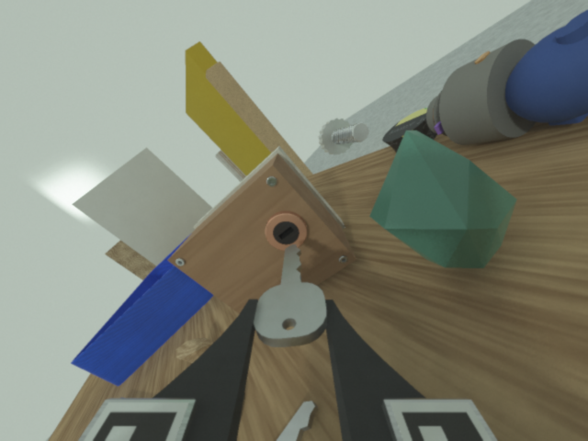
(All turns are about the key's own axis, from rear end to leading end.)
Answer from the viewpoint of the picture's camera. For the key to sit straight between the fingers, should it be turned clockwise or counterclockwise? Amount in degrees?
clockwise, 10°
